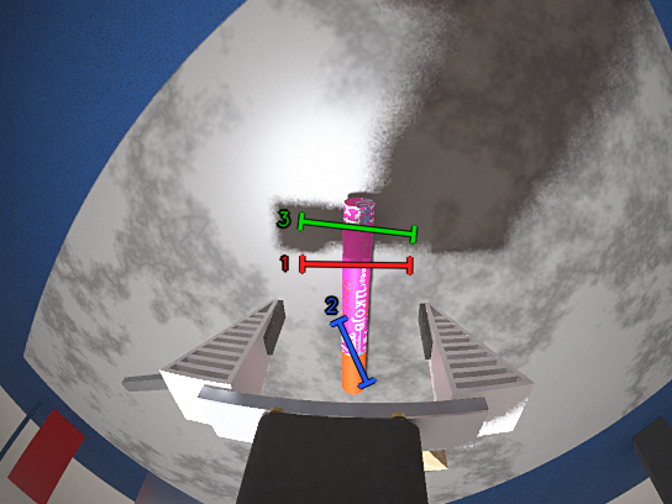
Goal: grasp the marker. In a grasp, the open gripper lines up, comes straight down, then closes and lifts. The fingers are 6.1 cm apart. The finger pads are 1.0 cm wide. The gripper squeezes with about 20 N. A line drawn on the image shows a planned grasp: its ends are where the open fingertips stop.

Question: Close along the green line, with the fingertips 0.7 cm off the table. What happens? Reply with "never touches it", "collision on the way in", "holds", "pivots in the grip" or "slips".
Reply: holds
